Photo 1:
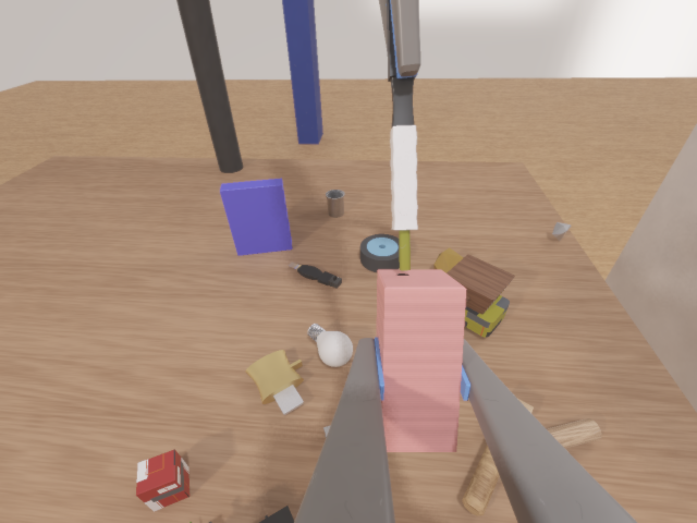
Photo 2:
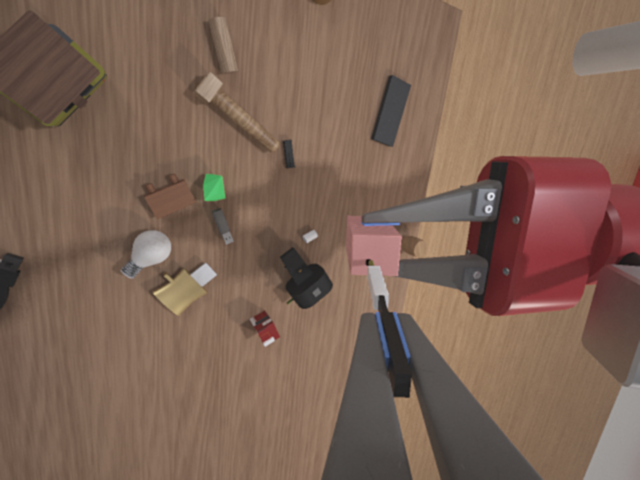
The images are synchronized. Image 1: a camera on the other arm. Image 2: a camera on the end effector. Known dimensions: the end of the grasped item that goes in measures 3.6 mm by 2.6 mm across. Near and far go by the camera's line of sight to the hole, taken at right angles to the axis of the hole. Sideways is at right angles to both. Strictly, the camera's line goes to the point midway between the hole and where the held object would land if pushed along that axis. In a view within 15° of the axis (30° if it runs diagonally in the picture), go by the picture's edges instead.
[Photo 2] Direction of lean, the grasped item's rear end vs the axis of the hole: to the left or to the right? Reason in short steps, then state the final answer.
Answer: Tip at (371, 262)
50 mm back along its center line: (382, 309)
If it were straight, that would be at (386, 305)
The difference has a component of 4.9 px to the left
At about 2.49 px/mm, that's 4.9 / 2.49 = 2.0 mm
Its rear end leans asin(2.0 / 50) = 2° that way, so its tip points to the right
=> left

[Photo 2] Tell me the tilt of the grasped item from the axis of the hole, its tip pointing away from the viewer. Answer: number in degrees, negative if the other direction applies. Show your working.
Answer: If it were straight, the grasped item would be seen about 21° from end-on
It's seen about 23° from end-on
Its rear end leans 23 - 21 = 2° away from the viewer, so its tip points toward the viewer
=> -2

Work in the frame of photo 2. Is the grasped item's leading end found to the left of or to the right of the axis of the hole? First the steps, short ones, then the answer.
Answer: Tip at (371, 262), hole at (368, 262)
Gap along the axis ≈ 1.9 mm
Pushed straight in, it lands at (370, 261)
Its miss has a component of 2.4 px to the right
Scale that way ≈ 1.8 px/mm
Offset = 2.4 / 1.8 = 1.3 mm
=> right
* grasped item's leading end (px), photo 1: (405, 269)
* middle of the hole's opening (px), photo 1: (402, 274)
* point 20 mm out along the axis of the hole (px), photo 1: (404, 214)
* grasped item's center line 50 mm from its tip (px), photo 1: (402, 110)
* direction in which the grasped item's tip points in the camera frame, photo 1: [0.04, 0.99, 0.15]
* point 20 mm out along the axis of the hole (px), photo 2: (373, 276)
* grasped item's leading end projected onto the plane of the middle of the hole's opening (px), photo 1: (404, 275)

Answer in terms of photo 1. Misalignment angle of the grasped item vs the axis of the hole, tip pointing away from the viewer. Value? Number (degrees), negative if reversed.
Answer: -1

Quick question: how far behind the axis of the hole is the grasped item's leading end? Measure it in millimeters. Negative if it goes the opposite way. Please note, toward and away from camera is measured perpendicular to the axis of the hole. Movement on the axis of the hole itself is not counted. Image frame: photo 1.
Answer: -1.1

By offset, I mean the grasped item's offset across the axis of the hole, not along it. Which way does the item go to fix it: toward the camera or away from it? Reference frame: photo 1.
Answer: Away from the camera, 1.1 mm.
